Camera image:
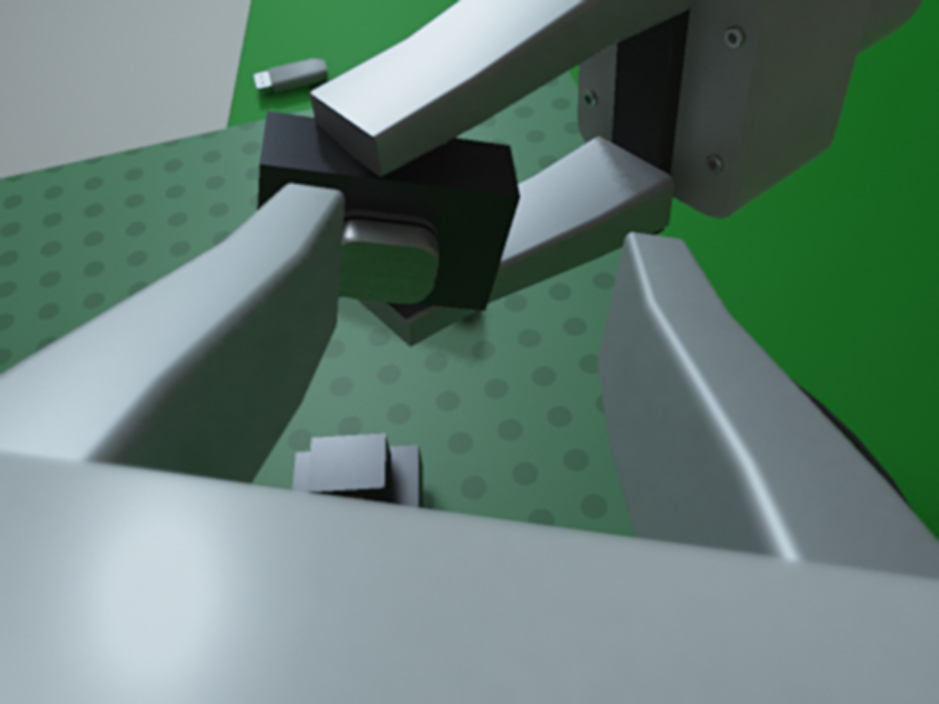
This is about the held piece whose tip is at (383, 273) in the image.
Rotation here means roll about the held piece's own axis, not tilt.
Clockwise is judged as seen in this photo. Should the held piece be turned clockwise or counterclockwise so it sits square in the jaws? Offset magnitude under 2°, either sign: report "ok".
Counterclockwise
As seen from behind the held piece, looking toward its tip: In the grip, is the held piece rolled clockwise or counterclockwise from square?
Counterclockwise
